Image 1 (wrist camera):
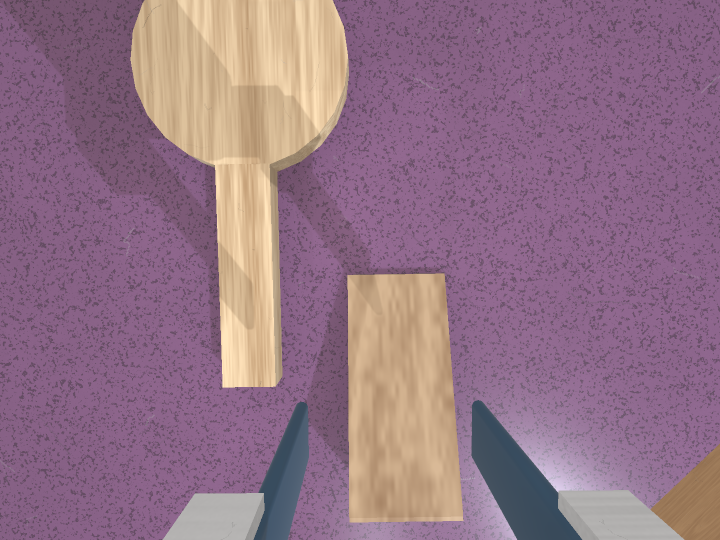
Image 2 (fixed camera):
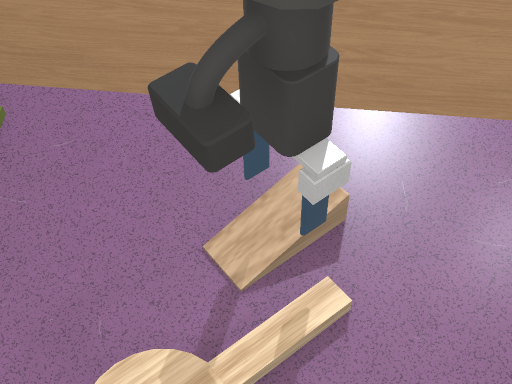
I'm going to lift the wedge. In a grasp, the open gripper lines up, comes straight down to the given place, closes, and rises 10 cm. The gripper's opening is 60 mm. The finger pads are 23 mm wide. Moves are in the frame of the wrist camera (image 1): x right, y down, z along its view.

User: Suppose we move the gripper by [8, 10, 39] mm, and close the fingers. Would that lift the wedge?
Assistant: Yes.

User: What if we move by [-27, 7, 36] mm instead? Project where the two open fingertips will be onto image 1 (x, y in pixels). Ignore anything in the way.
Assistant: [263, 408] and [388, 407]

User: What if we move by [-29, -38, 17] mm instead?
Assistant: [247, 322] and [389, 320]

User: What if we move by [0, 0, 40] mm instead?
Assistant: [322, 391] and [444, 390]

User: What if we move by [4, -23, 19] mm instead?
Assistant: [324, 356] and [464, 354]
